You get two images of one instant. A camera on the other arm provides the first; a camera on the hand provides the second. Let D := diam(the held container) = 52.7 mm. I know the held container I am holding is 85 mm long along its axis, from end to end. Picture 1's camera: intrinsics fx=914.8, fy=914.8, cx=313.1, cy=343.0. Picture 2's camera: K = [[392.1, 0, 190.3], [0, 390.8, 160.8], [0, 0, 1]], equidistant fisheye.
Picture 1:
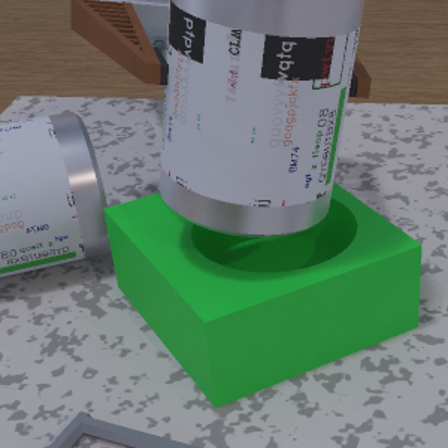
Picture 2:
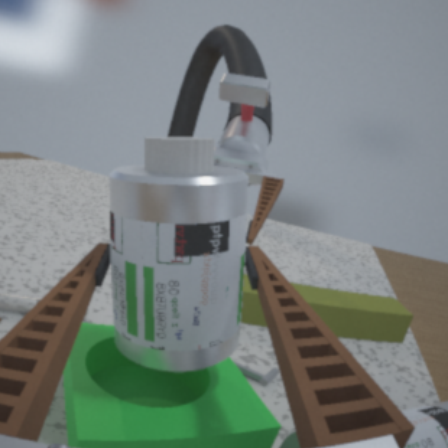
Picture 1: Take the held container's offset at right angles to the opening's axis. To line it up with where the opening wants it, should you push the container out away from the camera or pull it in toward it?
Push out
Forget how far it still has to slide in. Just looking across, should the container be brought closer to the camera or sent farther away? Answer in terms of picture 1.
farther away
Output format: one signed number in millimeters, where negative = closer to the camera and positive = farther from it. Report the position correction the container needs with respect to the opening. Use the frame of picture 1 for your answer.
6
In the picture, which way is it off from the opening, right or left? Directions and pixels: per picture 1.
left
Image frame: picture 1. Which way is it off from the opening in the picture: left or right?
Left
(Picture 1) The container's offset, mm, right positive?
-9 mm
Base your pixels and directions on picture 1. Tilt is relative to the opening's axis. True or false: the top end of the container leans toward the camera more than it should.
False
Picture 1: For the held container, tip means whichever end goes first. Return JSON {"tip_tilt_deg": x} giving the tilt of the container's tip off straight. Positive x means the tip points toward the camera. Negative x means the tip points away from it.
{"tip_tilt_deg": 2.2}
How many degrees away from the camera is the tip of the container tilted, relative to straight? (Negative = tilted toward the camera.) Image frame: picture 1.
-2.2°
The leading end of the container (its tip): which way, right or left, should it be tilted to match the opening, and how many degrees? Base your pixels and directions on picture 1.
Right, 10.4°
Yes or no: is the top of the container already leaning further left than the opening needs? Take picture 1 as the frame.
no
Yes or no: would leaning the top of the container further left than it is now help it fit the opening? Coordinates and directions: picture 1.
yes
